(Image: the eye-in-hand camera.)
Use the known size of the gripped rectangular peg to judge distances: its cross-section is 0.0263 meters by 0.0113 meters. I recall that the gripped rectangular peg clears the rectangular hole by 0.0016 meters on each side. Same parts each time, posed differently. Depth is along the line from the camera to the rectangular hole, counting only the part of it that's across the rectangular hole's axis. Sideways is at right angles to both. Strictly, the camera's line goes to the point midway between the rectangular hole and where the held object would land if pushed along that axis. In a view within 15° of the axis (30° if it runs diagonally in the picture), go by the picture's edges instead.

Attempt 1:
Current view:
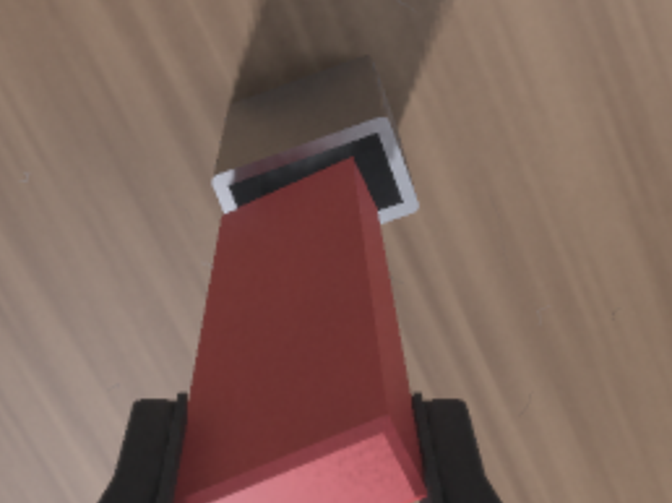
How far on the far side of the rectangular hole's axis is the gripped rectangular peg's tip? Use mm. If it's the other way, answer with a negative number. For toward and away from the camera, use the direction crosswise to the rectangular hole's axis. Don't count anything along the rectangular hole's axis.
2

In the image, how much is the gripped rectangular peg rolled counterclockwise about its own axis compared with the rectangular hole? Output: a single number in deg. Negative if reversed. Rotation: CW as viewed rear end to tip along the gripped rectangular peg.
5

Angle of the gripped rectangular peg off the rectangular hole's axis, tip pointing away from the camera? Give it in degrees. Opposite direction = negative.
0

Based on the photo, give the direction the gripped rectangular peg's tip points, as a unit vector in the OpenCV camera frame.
[0.00, -0.35, 0.94]

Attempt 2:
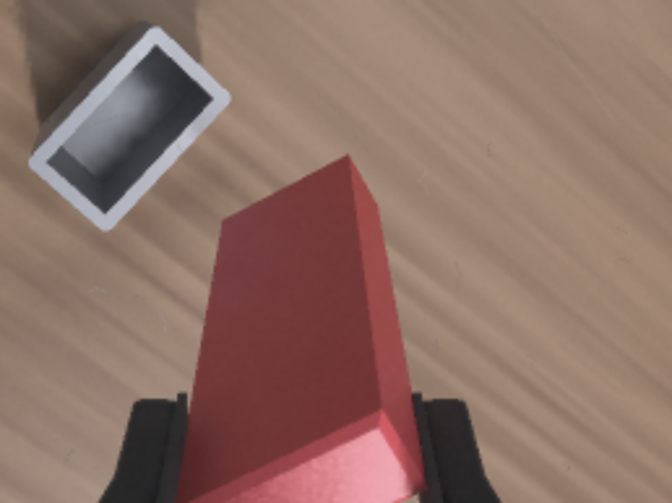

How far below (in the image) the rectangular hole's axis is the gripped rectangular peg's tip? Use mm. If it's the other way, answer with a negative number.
15

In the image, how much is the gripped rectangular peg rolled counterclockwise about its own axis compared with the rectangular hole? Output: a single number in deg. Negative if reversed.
-16

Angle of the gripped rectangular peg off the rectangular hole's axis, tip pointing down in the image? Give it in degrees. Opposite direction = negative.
-9

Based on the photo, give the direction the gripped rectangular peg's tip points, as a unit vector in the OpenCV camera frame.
[0.00, -0.35, 0.94]

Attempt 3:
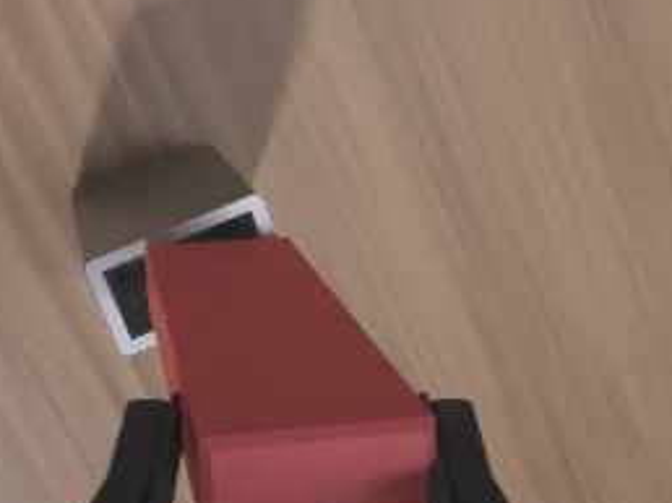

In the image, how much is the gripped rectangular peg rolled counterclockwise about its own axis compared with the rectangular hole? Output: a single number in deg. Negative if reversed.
-19

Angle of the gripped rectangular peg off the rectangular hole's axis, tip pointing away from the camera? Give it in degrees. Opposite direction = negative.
4

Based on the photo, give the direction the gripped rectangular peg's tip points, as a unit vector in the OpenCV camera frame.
[-0.19, -0.20, 0.96]

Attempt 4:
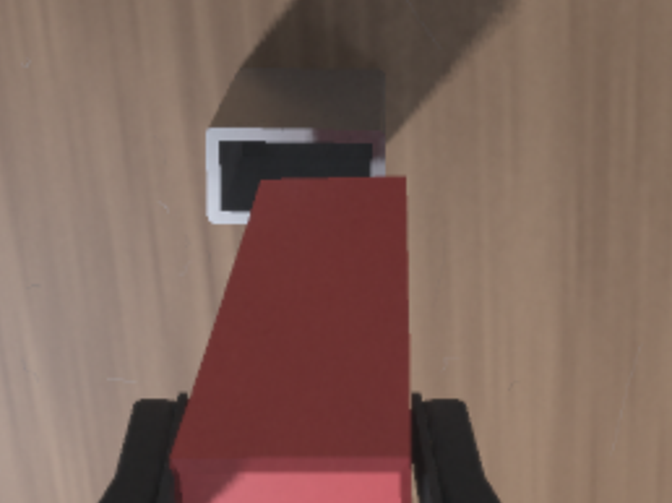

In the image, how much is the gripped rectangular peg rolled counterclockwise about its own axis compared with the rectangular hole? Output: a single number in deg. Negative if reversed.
3

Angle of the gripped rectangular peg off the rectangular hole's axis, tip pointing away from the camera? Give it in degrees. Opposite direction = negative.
-1

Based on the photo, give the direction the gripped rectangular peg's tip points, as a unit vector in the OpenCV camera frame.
[0.08, -0.36, 0.93]

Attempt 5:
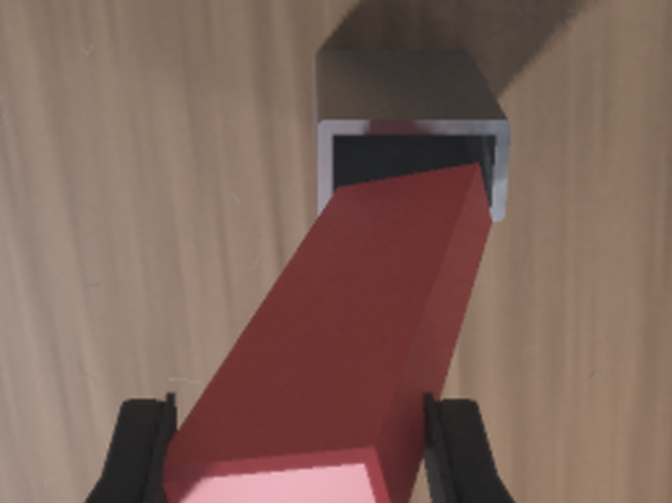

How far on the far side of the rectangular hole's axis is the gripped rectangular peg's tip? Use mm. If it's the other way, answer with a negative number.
5

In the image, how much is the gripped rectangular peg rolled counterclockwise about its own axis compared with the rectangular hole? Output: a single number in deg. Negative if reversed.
16

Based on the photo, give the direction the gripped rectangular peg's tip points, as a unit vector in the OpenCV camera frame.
[0.26, -0.37, 0.89]

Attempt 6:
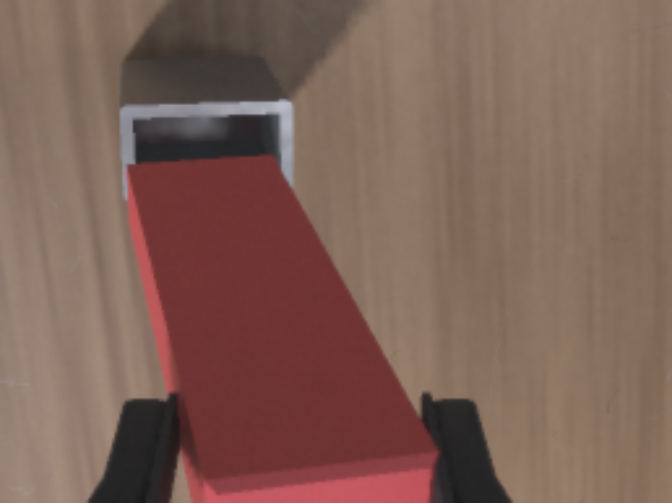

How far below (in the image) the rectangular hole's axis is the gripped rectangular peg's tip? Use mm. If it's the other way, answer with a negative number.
0

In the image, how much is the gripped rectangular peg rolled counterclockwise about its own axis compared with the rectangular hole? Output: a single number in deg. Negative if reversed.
0

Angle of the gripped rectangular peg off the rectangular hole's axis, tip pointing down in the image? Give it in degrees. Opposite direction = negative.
-7

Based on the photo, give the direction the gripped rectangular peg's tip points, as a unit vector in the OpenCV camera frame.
[-0.22, -0.41, 0.89]
